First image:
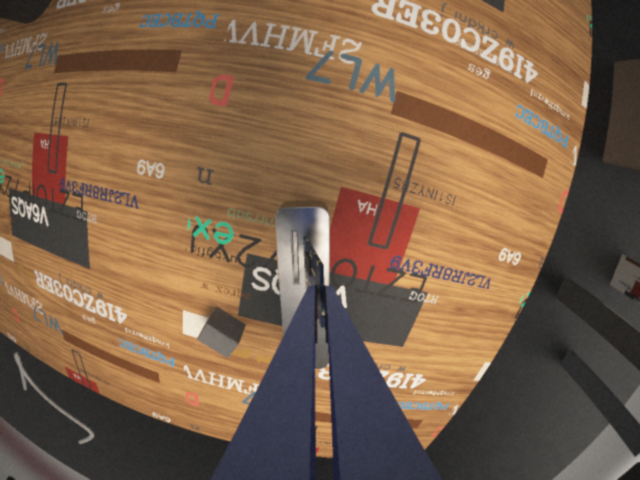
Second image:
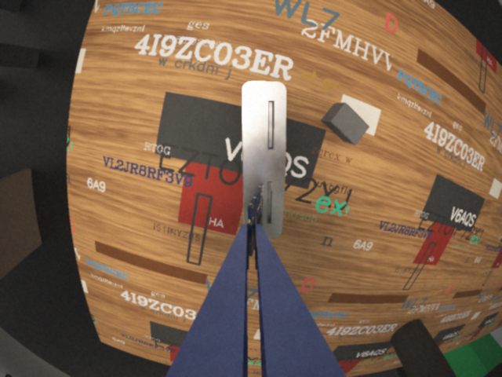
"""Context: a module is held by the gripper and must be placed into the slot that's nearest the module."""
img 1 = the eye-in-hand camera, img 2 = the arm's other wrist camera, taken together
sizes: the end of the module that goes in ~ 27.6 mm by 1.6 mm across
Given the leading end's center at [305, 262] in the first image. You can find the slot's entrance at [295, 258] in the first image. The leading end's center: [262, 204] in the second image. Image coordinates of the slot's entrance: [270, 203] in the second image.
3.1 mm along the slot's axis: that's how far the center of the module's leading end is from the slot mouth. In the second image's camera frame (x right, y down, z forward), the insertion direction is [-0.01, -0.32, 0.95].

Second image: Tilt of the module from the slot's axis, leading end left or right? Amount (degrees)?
12 deg right

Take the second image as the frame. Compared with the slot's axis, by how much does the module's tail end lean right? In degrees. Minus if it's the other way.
-12

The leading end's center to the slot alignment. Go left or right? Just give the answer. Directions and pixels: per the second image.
Right

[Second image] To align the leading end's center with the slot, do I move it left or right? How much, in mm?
5 mm right

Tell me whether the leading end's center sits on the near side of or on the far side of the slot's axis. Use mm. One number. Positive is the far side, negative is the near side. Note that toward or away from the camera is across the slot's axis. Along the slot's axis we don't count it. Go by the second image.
-2
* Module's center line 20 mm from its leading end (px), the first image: [313, 279]
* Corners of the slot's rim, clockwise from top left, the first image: [291, 231], [296, 231], [298, 283], [294, 283]
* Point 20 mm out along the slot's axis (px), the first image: [291, 275]
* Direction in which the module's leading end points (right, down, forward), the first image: [-0.22, -0.30, 0.93]
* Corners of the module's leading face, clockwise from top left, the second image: [260, 183], [263, 183], [263, 223], [260, 223]
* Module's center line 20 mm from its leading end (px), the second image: [256, 218]
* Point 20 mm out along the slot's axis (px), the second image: [273, 216]
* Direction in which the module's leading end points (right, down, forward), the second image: [0.20, -0.32, 0.92]
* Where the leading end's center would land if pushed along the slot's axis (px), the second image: [261, 202]
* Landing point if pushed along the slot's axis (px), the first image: [305, 260]
